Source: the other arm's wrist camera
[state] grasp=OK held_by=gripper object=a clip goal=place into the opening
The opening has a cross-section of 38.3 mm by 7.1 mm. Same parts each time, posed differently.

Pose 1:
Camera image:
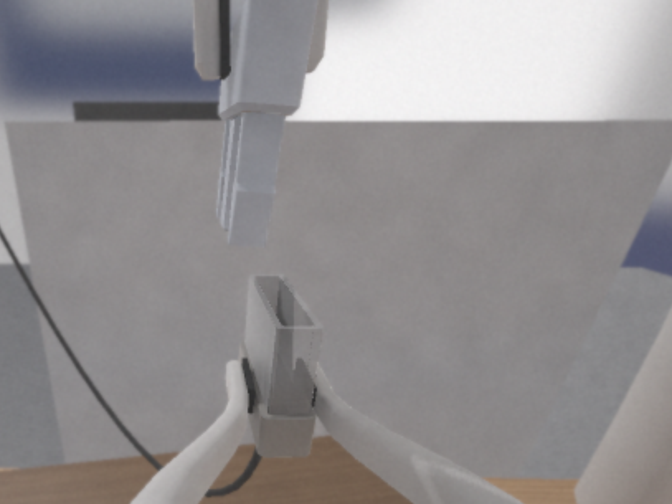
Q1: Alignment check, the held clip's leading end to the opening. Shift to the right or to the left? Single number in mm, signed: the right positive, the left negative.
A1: 11.0
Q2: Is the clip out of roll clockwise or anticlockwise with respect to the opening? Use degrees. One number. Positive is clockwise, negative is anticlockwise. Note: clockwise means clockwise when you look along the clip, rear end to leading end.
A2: 0.2
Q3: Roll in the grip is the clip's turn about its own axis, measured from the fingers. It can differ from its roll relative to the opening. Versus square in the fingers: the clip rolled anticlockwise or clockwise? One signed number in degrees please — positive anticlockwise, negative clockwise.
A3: 0.0
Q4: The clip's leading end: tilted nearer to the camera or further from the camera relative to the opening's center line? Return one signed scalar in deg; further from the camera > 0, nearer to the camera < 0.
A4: -0.7
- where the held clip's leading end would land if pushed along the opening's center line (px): (233, 308)

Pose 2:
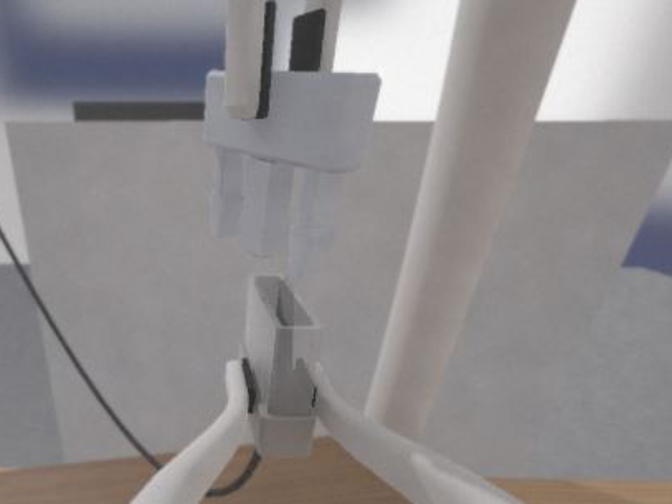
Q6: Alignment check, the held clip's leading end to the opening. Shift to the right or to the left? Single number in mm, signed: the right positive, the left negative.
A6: 5.6
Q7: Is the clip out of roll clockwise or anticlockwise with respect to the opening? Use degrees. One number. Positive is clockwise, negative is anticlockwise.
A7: -29.0
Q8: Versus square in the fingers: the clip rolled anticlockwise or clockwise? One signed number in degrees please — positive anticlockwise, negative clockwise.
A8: 0.7
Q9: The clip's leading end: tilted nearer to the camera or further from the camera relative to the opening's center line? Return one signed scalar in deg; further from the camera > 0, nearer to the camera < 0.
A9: 5.8
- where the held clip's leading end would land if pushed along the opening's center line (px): (257, 297)
